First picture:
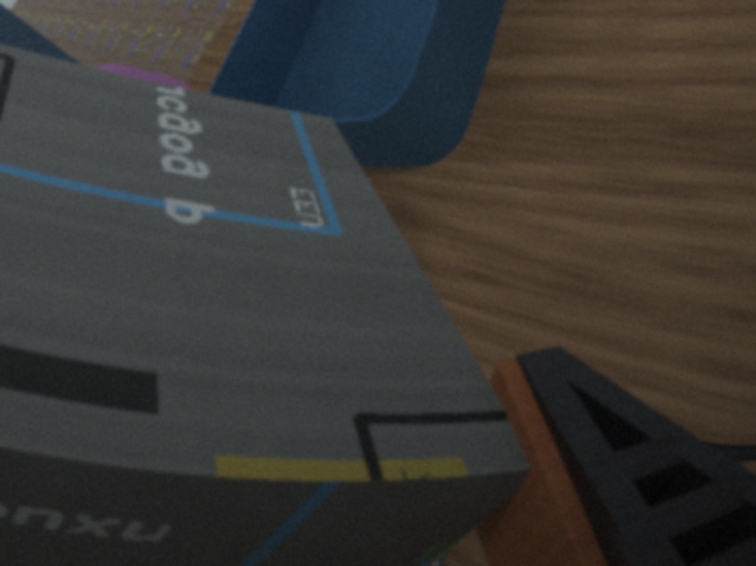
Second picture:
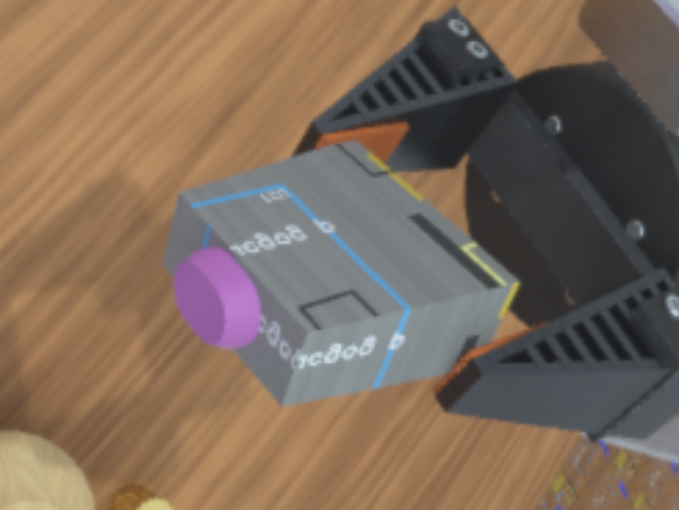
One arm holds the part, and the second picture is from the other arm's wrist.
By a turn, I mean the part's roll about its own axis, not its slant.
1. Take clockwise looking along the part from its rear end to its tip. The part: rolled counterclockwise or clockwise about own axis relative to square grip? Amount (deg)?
clockwise, 16°
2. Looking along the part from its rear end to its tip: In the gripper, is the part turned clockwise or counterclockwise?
clockwise
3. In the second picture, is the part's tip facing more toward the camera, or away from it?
toward
